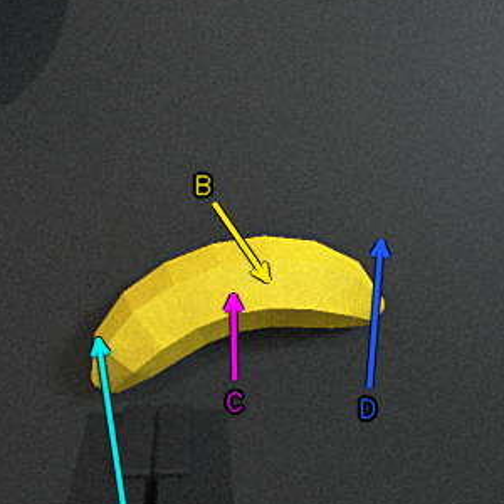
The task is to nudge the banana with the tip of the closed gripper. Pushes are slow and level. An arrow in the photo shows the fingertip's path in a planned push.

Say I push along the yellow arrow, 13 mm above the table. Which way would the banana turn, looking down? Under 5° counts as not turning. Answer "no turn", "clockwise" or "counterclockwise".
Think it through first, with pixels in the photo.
The push goes from [215, 204] to [266, 279].
In the photo, it goes mostly down.
The center of mass is at [228, 302].
The push's line passes right of the center of mass.
Pushing down, right of the center of mass, turns it clockwise.
Answer: clockwise
